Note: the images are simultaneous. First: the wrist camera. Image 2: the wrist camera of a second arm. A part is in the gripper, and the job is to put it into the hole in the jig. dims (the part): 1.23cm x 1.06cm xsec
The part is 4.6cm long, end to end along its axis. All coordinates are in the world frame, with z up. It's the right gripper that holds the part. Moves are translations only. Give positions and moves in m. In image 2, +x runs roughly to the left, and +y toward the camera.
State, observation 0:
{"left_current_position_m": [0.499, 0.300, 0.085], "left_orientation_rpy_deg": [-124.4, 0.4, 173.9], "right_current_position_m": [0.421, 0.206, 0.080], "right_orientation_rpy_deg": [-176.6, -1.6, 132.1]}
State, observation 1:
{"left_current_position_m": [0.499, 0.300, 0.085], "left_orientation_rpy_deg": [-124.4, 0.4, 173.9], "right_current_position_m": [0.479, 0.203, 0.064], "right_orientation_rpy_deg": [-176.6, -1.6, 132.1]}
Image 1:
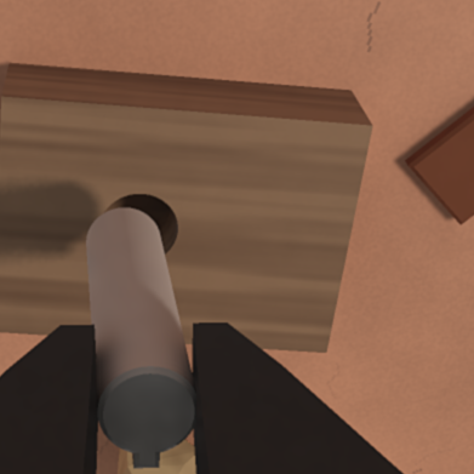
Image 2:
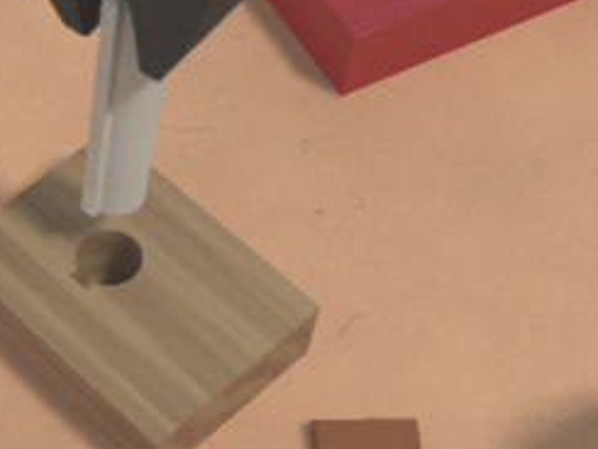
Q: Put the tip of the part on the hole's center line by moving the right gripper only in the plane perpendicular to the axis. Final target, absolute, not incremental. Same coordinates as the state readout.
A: [0.480, 0.208, 0.064]
